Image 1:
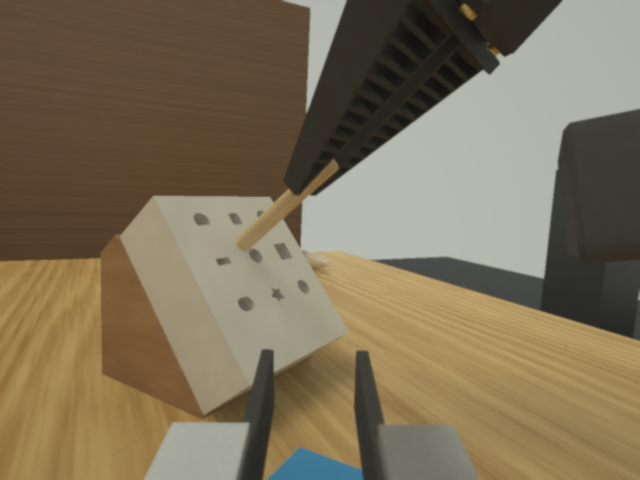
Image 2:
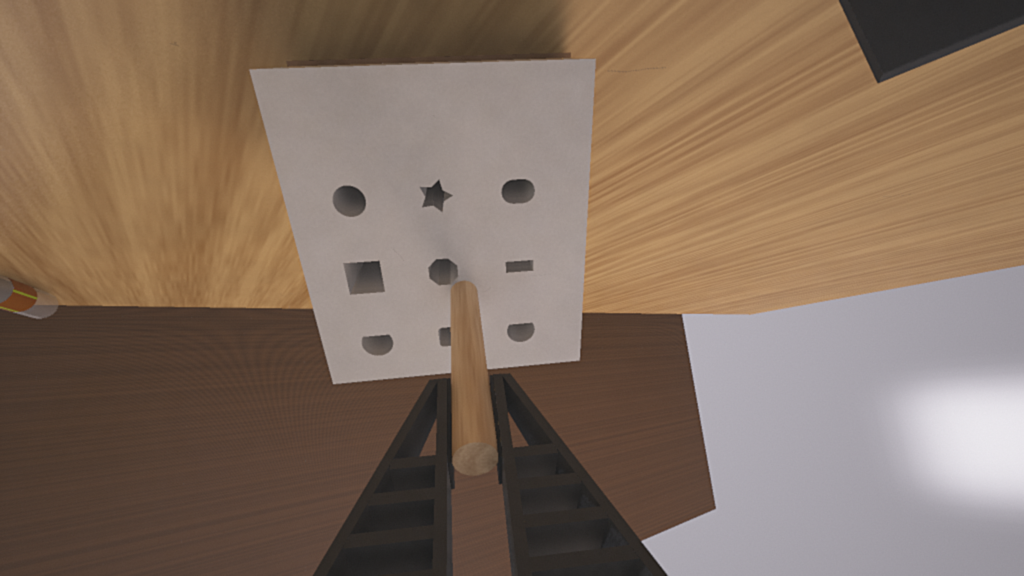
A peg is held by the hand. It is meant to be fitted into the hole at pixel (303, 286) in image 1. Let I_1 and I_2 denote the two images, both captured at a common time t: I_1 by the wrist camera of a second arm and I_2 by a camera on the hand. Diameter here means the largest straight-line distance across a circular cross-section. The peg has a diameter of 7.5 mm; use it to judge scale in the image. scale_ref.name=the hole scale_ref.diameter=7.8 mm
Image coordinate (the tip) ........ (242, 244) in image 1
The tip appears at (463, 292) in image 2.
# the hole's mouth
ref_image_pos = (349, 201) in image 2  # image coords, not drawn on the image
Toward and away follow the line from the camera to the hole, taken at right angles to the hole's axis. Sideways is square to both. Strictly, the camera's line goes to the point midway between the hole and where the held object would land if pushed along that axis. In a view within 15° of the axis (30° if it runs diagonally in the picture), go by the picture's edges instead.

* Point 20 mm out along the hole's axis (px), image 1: (332, 265)
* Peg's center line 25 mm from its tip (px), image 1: (277, 212)
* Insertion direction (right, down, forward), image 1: [-0.68, 0.55, 0.48]
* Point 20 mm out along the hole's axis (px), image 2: (330, 229)
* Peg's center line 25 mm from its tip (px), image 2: (467, 343)
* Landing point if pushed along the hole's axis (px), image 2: (463, 292)
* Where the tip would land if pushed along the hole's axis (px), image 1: (241, 244)

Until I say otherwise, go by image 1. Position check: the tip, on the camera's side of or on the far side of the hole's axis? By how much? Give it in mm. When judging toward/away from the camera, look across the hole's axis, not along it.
16.4 mm to the camera's side

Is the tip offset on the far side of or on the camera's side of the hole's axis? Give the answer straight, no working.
Camera's side

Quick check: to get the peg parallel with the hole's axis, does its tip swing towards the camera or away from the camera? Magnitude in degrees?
0°

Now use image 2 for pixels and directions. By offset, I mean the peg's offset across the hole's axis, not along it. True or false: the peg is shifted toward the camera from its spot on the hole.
False

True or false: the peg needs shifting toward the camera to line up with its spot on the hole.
True
